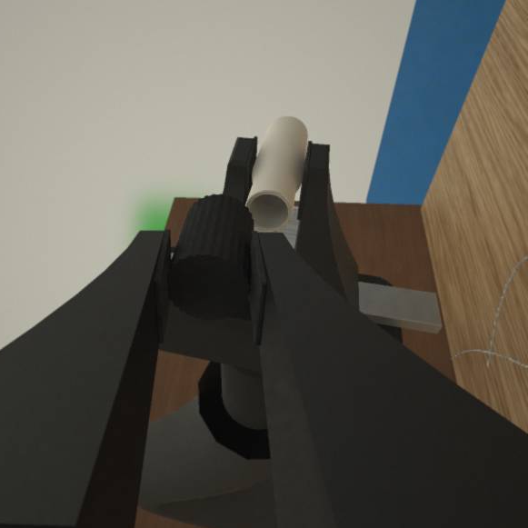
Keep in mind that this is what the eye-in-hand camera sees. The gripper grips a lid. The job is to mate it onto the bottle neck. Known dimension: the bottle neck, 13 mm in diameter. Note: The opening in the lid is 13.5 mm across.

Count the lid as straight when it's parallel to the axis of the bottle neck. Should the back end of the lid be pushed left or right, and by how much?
Left, 6°
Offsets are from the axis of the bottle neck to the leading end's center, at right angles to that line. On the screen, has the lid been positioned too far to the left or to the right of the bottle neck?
It has been positioned too far to the left.
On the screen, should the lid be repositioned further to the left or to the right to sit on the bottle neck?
It should be repositioned further to the right.
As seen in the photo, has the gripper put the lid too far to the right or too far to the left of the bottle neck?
It has put it too far to the left.
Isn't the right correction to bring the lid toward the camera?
Yes
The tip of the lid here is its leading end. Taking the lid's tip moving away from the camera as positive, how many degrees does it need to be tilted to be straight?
-2°
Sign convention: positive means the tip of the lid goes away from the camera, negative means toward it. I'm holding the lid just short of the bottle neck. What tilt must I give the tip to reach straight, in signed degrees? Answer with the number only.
-2
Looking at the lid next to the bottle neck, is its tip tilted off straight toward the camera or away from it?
Its tip is tilted off away from the camera.
